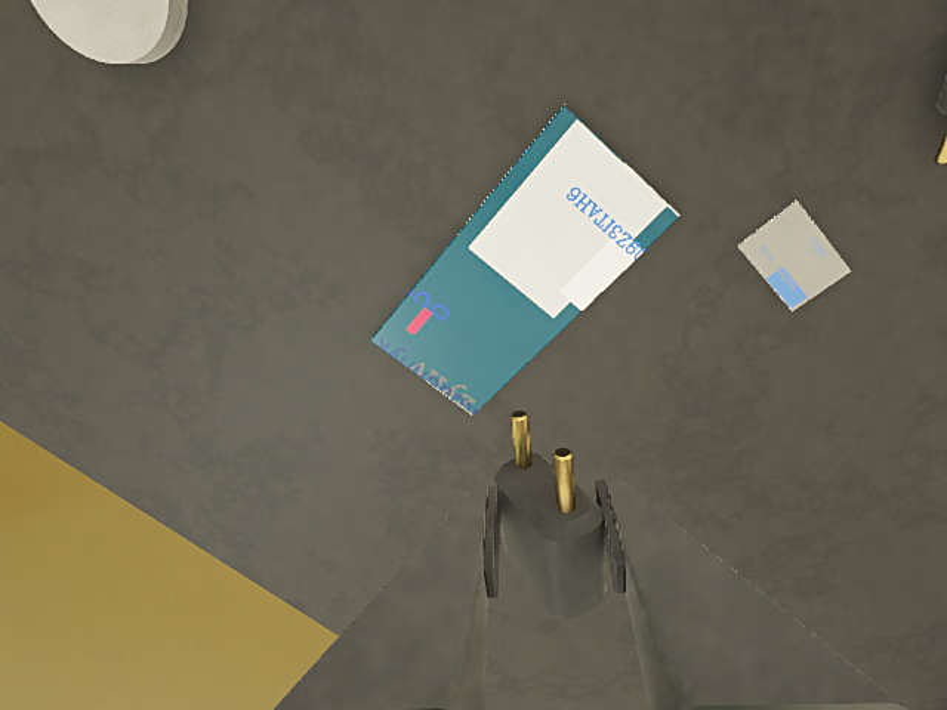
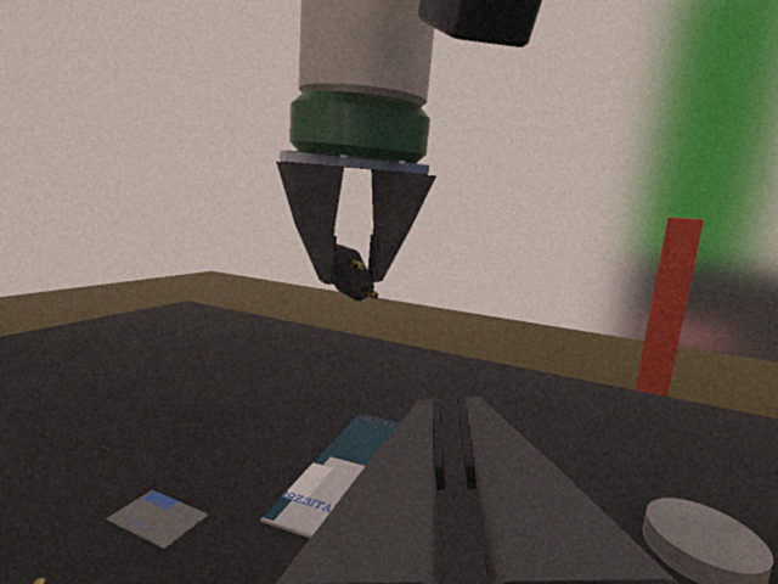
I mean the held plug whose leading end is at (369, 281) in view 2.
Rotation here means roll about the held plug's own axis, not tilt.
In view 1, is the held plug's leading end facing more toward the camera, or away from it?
Toward
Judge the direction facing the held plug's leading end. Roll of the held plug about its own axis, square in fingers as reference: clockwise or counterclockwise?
Counterclockwise
